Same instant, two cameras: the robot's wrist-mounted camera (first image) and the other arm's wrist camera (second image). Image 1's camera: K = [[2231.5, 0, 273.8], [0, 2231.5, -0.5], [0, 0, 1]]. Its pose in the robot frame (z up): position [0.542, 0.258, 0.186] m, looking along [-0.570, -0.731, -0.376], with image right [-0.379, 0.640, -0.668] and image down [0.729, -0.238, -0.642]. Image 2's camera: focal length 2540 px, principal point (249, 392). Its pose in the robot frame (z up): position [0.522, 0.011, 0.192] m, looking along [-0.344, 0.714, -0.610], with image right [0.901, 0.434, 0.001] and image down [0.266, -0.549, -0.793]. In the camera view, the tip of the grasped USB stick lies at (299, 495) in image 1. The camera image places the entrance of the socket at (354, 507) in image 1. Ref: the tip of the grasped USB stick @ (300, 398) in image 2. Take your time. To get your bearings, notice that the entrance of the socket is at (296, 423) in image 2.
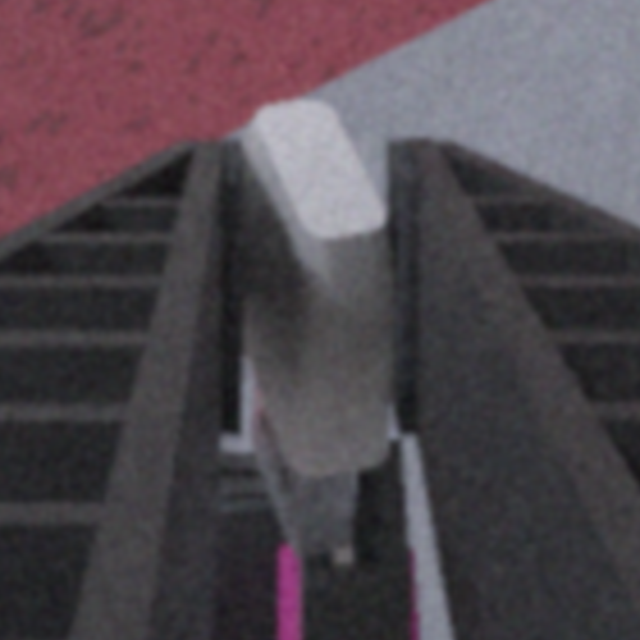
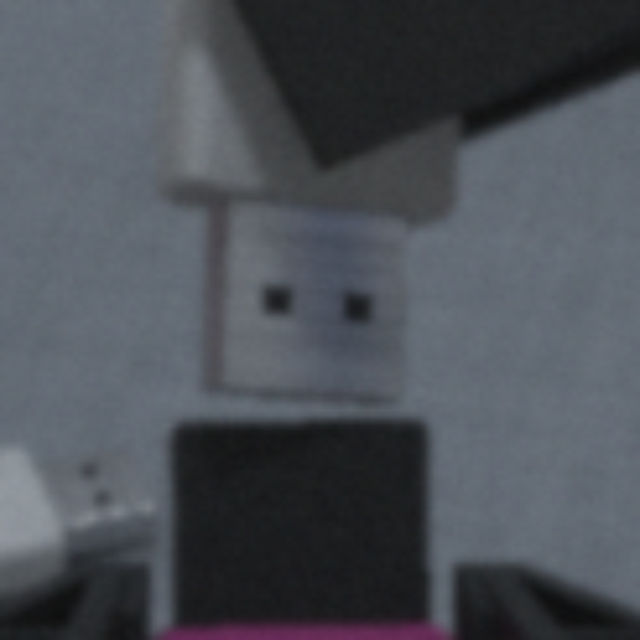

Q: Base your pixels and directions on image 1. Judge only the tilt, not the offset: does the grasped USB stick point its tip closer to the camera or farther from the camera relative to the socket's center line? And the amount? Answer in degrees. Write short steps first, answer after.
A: If it were straight, the grasped USB stick would be seen about 45° from end-on
It's seen about 42° from end-on
Its tail end leans 45 - 42 = 3° closer to the camera, so its tip points farther from the camera
=> Farther, 3 degrees
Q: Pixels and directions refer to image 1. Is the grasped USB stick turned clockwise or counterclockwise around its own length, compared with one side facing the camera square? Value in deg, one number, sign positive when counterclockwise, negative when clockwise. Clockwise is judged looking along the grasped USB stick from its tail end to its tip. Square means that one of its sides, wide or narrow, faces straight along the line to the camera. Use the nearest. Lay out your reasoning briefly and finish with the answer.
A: Across its tip, its midline runs from (271, 501) to (327, 489)
Square to the camera, that would run from (270, 493) to (329, 497)
So it's rolled about 20° counterclockwise
=> 20
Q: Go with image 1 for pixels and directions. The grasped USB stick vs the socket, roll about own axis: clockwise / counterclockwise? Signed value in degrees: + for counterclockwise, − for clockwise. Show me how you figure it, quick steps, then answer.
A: Across its tip, its midline runs from (271, 501) to (327, 489)
Matched to the socket, that would run from (270, 494) to (329, 495)
So it's rolled about 17° counterclockwise
=> 17
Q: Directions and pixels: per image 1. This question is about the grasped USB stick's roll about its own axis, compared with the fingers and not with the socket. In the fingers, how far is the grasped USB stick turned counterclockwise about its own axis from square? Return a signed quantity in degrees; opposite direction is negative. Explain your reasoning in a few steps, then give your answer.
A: Across its tip, its midline runs from (271, 501) to (327, 489)
Square in the fingers, that would run from (270, 494) to (329, 495)
So it's rolled about 16° counterclockwise
=> 16
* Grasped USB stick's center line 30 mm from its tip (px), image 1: (316, 198)
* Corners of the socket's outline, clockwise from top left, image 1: (320, 449), (382, 449), (390, 568), (323, 568)
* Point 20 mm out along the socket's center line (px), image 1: (359, 309)
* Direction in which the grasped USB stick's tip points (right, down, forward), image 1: [-0.03, 0.81, 0.59]
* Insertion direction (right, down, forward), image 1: [0.00, 0.84, 0.54]
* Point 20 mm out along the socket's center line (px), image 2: (291, 116)
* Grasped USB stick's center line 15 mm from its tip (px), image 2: (309, 163)
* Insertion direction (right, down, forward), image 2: [0.01, 1.00, -0.08]
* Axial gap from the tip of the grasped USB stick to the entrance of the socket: 1.3 mm
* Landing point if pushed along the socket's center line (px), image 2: (301, 418)
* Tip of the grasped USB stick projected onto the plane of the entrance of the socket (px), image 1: (299, 507)
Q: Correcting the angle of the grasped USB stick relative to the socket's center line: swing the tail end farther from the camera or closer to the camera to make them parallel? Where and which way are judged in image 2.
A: Closer
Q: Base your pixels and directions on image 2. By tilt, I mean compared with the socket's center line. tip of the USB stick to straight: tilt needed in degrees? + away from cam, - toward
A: +2°
